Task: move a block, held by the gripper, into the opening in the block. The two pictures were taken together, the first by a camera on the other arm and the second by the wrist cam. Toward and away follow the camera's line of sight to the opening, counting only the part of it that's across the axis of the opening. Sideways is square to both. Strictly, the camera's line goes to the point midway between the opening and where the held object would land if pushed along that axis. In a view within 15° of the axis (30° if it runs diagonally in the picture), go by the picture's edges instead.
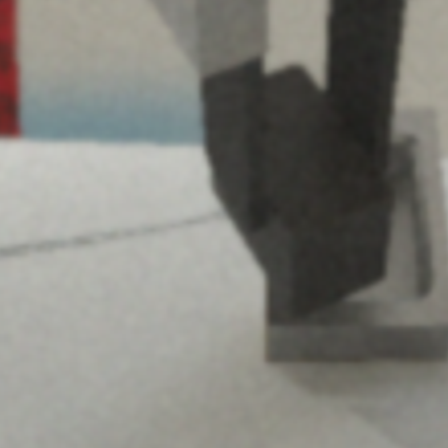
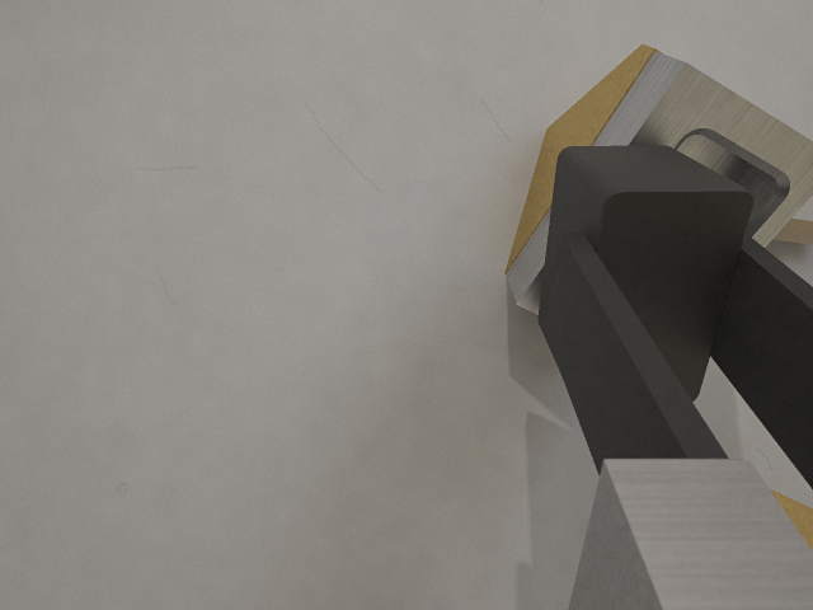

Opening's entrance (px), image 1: [366, 213]
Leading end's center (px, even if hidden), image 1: [296, 230]
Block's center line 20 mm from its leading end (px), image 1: [297, 181]
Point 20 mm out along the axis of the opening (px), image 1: [370, 168]
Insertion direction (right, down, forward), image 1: [0.02, 0.51, 0.86]
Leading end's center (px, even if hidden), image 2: [601, 243]
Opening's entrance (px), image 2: [674, 244]
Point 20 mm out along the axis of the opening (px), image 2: [709, 281]
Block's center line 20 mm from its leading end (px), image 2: [630, 278]
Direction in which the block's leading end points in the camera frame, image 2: [-0.02, -0.47, 0.88]
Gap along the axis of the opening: 3 mm
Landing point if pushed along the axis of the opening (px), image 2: [597, 238]
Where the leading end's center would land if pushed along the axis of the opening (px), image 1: [296, 237]
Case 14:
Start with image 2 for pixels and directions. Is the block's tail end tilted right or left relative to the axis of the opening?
Right
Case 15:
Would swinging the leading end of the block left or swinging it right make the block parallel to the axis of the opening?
Right
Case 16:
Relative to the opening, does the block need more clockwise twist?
Yes.
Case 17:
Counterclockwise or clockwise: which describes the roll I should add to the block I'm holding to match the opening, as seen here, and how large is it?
Clockwise, 27.0°.
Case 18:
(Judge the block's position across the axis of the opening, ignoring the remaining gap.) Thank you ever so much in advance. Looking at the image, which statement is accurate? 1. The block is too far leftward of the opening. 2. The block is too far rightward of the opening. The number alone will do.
1
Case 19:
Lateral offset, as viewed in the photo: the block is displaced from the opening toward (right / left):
Left
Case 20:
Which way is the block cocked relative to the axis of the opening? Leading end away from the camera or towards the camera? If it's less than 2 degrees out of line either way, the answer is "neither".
neither
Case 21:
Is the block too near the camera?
Yes
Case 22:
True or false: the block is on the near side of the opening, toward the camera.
True
